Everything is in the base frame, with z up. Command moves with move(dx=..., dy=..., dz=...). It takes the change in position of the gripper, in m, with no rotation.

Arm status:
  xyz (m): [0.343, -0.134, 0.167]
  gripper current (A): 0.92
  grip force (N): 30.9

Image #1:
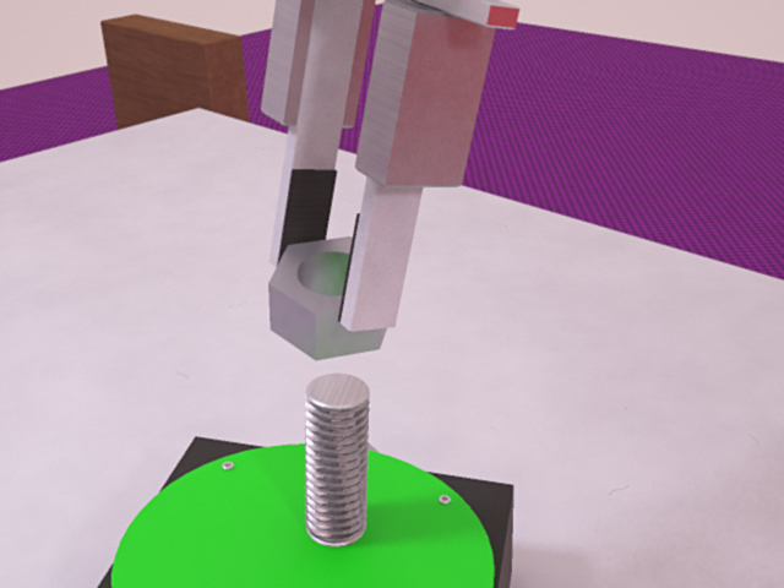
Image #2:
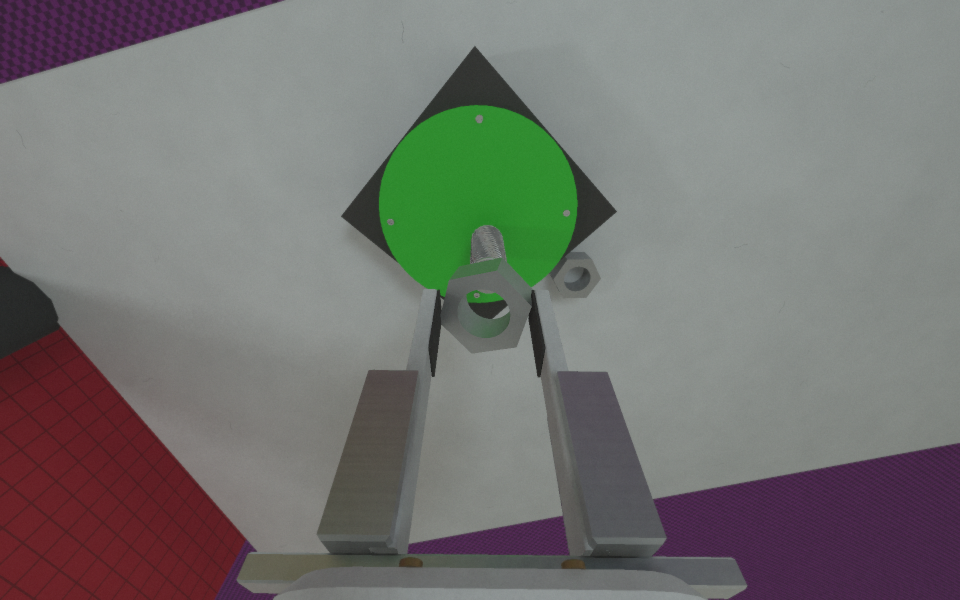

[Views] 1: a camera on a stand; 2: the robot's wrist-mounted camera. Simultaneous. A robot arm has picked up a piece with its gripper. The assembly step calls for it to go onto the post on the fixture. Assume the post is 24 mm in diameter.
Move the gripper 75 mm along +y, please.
move(dx=0.000, dy=0.075, dz=0.000)
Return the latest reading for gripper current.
0.92 A
